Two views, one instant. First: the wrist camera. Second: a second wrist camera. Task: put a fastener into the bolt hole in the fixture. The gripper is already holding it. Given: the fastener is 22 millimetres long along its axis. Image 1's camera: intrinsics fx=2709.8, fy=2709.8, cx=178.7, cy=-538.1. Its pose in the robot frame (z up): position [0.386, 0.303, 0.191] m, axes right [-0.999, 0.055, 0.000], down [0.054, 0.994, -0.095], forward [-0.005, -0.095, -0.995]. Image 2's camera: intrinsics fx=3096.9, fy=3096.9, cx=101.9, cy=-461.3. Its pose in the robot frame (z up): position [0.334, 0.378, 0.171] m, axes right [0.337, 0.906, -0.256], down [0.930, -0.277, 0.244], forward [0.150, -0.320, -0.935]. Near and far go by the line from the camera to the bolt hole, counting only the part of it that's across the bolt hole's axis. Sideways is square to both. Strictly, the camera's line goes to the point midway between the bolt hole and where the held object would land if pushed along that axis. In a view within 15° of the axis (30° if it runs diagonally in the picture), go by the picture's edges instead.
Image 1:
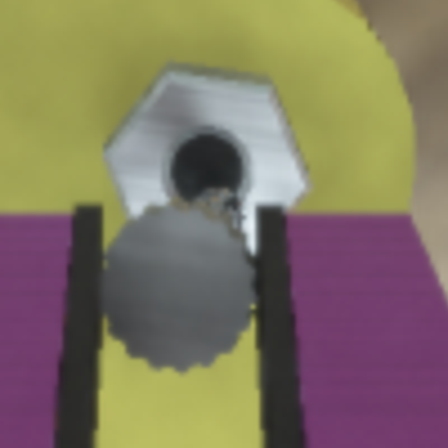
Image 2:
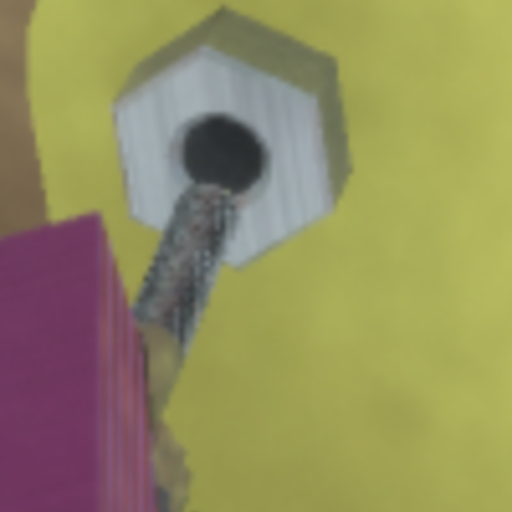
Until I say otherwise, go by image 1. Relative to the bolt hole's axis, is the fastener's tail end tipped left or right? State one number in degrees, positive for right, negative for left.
-6
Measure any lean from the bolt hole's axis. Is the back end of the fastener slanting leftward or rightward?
It slants leftward.
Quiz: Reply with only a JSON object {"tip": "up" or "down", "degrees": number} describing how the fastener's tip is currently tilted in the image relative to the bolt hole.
{"tip": "down", "degrees": 2}
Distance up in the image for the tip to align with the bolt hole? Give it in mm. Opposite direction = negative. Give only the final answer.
+1.1
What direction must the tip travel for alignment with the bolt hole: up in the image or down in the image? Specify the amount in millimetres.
1.1 mm up
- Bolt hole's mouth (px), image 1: x=207, y=173
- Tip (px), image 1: x=218, y=215
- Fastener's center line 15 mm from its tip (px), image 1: x=190, y=264
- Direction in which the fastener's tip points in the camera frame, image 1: [0.10, 0.12, 0.99]
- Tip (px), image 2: x=208, y=209
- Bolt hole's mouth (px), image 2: x=219, y=162
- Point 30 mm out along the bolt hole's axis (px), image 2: x=47, y=500
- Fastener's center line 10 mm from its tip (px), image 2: x=156, y=336
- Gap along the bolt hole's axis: 6.4 mm
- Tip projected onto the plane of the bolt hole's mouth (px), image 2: x=239, y=148
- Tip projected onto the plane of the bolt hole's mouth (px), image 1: x=216, y=194
